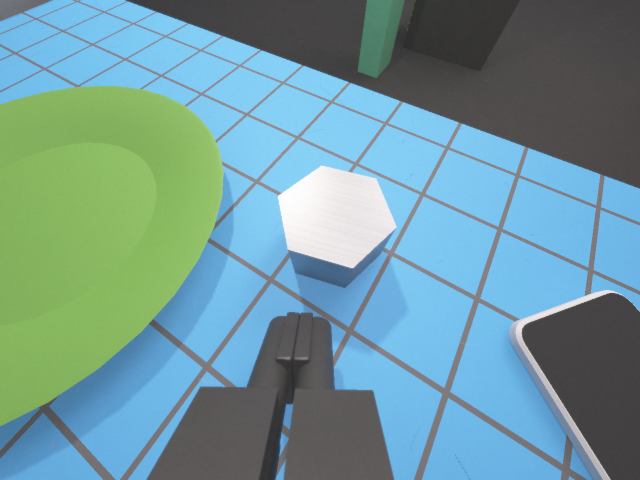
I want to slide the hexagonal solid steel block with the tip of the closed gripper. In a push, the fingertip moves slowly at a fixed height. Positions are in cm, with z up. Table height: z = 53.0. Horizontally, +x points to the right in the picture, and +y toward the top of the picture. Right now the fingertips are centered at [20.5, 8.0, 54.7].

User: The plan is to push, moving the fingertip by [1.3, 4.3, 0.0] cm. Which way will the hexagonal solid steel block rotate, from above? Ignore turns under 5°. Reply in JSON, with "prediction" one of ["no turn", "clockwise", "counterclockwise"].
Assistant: {"prediction": "no turn"}
